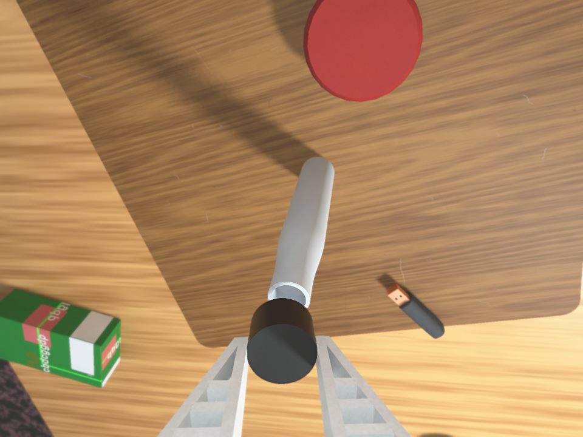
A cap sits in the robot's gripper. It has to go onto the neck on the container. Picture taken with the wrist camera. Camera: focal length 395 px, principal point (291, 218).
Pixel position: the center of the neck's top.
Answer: (288, 299)

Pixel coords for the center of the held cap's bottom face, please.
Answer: (281, 325)

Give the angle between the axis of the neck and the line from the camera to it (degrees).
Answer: 42

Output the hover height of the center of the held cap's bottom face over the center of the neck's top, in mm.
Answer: 12.1

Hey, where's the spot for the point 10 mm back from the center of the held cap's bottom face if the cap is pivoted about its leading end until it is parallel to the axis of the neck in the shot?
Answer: (276, 350)

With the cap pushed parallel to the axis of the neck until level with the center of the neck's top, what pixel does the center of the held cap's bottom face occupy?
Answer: (287, 299)

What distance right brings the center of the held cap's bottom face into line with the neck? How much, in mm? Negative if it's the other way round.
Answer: +0.1

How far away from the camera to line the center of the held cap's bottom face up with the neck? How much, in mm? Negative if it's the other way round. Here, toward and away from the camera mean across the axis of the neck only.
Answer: -0.3

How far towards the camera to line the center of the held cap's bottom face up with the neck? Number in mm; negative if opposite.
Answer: +0.3

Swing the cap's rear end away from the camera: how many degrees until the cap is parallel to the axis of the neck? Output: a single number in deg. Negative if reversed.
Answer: +15

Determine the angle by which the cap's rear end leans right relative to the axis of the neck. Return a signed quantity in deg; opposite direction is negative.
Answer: +7

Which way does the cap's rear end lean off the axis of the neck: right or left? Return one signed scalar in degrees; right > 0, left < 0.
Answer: +7
